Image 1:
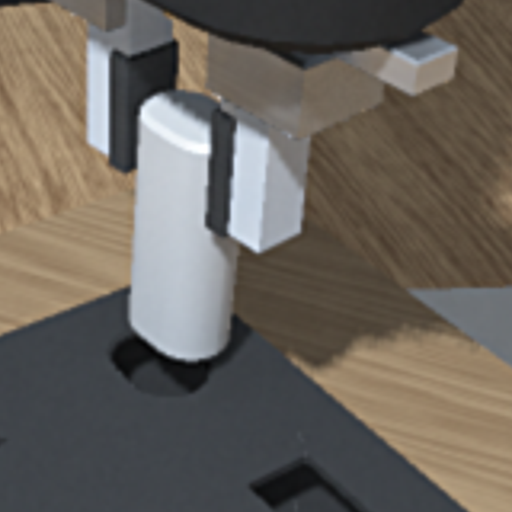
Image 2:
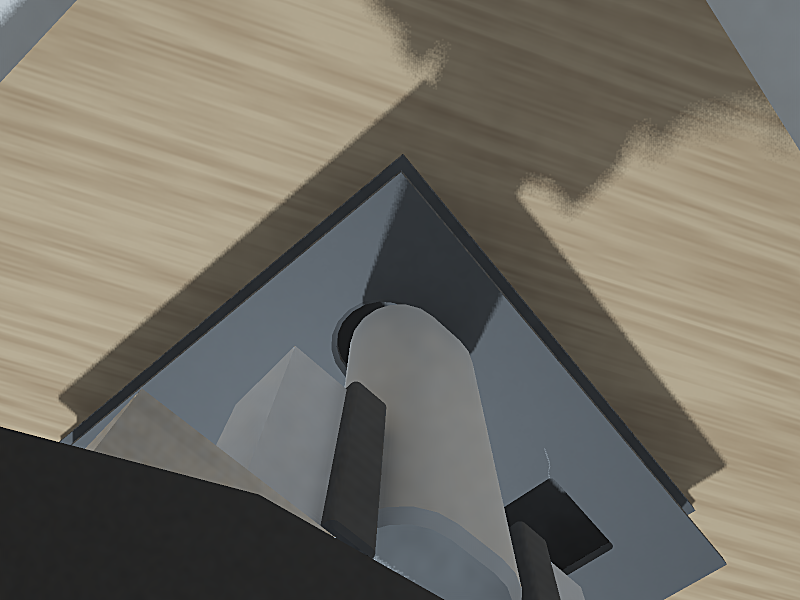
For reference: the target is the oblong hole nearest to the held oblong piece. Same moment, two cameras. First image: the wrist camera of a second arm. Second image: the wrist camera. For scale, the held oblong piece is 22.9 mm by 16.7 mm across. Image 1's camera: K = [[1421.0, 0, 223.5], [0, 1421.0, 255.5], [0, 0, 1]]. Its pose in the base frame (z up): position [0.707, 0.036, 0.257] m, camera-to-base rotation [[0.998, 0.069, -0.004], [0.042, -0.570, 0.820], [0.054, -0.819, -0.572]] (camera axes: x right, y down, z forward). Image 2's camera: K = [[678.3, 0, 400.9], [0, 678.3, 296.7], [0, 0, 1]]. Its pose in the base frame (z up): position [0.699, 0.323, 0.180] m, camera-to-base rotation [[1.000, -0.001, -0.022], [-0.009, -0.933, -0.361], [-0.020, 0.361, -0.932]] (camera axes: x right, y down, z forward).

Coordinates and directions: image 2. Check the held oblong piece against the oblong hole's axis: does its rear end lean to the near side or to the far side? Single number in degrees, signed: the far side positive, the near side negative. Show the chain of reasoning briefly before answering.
If it were straight, the held oblong piece would be seen about 26° from end-on
It's seen about 28° from end-on
Its rear end leans 28 - 26 = 2° to the far side, so its leading end points to the near side
Final answer: 2
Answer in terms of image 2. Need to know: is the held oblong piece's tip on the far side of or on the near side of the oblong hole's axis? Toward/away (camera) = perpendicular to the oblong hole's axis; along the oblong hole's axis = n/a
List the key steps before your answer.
Image 2: leading end at [411, 356], oblong hole at [393, 358]
Image 1: leading end at [178, 329], oblong hole at [159, 360]
Let g be the gap along the axis, d the offset away from image 2's camera, and s the offset to the right in image 2
s ≈ 3.3 mm
In image 2 it looks -0.5 mm out along the axis: 0.44 g + 0.9 d - 0.03 s = -0.5
In image 1 it looks 6.4 mm out along the axis: 0.78 g - 0.63 d - 0.07 s = 6.4
Solving: g = 5.8 mm, d = -3.3 mm
Final answer: near side
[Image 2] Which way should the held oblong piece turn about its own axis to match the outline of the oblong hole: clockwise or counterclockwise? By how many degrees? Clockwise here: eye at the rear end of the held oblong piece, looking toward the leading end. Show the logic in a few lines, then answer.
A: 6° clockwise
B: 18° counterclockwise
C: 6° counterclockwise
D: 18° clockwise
Across its leading end, its midline runs from [383, 382] to [441, 330]
Matched to the oblong hole, that would run from [380, 379] to [444, 333]
So it's rolled about 6° counterclockwise
Final answer: A
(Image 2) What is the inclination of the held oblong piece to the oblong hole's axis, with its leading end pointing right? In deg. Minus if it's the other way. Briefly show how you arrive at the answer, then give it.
Leading end at [411, 356]
30 mm back along its center line: [417, 463]
If it were straight, that would be at [410, 456]
The difference has a component of 6.8 px right
At about 7.5 px/mm, that's 6.8 / 7.5 = 0.9 mm
Its rear end leans asin(0.9 / 30) = 2° that way, so its leading end points left
Final answer: -2
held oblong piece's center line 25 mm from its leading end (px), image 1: [186, 233]
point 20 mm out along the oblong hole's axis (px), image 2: [389, 415]
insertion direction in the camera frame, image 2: [0.02, -0.36, 0.93]
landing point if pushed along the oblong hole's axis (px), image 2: [412, 342]
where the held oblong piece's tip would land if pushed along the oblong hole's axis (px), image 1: [177, 351]
